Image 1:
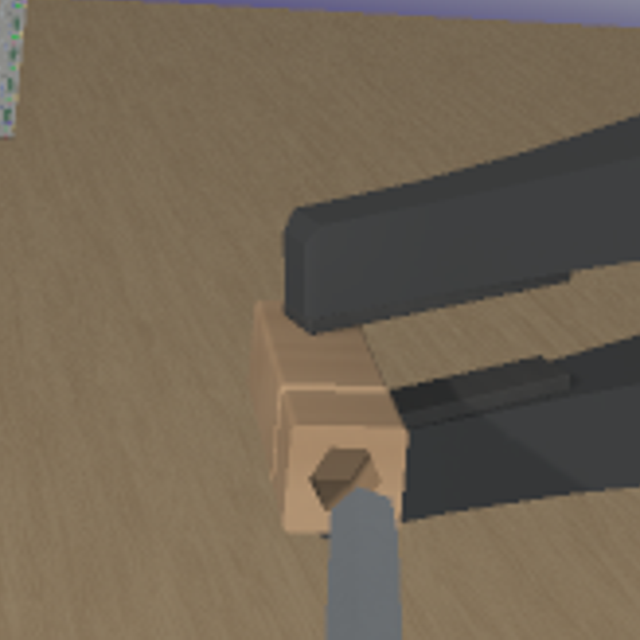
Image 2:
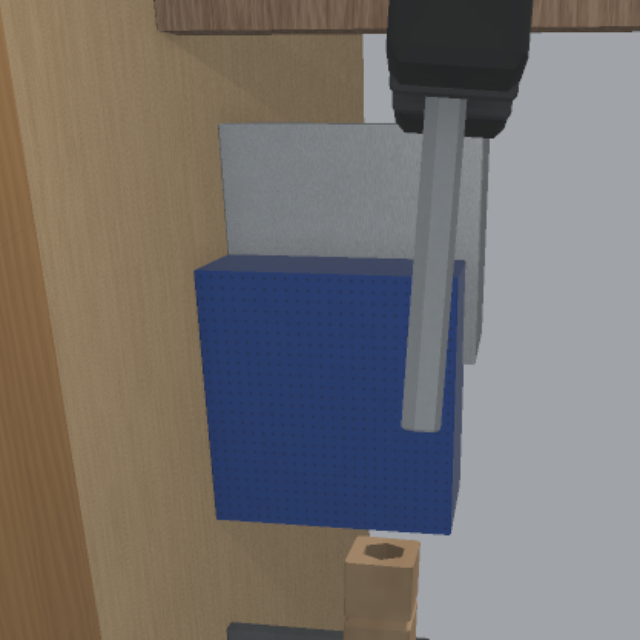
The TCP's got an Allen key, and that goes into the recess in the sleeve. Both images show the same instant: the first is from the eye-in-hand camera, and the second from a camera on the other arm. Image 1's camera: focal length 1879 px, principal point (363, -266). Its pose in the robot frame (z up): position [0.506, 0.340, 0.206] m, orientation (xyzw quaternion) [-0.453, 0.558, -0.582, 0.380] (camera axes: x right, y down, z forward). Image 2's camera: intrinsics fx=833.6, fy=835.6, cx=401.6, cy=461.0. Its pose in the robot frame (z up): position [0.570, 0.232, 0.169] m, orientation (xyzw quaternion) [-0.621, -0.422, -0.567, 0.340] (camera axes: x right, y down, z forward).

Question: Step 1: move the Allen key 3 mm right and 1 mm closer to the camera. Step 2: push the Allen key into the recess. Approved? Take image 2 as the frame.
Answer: No. That move goes the wrong way. Swing the Allen key's rear end 9° closer to the camera, pivoting on its tip. Twist it 14° counterclockwise, as seen from its rear end. Shift the Allen key 3 mm left and 1 mm closer to the camera. Then guide it straight in.
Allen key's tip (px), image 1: (364, 519)
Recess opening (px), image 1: (345, 479)
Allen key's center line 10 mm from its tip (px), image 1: (364, 605)
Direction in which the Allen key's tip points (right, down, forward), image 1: [0.00, 0.00, 1.00]
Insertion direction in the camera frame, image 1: [-0.15, -0.03, 0.99]
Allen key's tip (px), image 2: (420, 430)
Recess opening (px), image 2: (383, 551)
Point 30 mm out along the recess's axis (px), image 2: (395, 235)
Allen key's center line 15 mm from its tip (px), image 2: (433, 269)
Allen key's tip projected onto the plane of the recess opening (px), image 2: (415, 549)
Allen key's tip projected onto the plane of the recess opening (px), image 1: (333, 430)

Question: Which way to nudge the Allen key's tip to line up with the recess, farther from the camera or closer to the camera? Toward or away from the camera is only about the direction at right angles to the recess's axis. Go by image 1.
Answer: Farther

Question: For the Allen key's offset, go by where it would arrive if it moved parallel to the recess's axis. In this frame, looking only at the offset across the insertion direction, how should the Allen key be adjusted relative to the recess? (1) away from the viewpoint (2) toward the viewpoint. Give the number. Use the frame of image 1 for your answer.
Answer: 1
